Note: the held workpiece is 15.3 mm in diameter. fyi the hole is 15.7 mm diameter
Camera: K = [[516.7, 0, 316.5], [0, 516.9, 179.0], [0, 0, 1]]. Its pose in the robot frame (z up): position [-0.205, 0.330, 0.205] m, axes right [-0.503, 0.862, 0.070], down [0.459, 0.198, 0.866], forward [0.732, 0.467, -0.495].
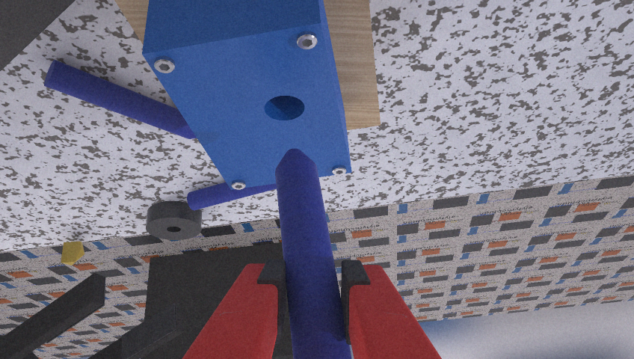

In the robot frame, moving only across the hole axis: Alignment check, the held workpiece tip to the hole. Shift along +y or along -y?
-y
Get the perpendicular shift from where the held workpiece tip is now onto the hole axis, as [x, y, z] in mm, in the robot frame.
[-1.3, -3.8, 0.0]
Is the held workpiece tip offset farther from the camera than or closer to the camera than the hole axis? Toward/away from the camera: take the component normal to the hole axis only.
farther
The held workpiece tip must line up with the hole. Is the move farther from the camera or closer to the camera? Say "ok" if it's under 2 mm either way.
closer
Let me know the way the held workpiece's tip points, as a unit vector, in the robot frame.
[0.25, 0.08, -0.96]
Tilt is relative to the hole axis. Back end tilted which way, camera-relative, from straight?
Toward the camera.
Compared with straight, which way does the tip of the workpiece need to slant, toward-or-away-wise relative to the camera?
Toward the camera
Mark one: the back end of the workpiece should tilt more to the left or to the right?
left
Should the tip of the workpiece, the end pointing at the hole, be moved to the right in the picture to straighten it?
Yes
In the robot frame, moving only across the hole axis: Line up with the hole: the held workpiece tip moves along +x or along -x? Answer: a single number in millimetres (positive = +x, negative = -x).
-1
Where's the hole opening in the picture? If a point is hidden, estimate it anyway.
[284, 108]
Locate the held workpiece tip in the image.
[293, 154]
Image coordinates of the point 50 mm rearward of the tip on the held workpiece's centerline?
[309, 264]
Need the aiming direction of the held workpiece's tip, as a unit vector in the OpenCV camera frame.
[-0.13, -0.70, 0.70]
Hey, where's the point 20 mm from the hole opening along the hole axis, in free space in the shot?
[286, 151]
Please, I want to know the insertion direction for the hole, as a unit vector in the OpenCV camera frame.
[-0.07, -0.87, 0.50]
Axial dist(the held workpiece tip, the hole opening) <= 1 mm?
no
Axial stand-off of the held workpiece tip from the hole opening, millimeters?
19 mm
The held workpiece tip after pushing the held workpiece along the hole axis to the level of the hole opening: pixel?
[291, 112]
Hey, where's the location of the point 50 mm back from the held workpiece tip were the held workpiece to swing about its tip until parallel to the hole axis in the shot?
[301, 284]
